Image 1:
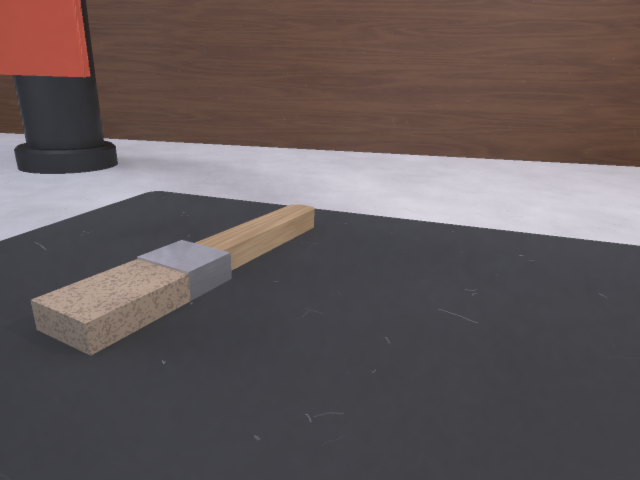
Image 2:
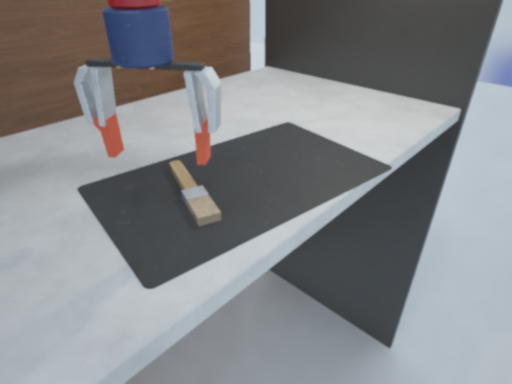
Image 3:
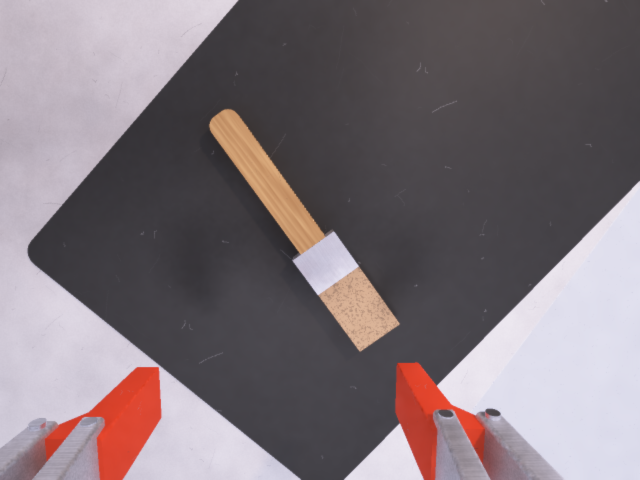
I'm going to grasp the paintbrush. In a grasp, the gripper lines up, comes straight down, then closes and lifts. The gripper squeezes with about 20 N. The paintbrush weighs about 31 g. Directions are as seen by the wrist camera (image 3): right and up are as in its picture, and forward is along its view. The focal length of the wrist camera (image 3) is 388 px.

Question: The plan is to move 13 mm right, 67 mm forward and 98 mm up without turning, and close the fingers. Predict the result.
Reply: It's held firmly, and lifts cleanly.
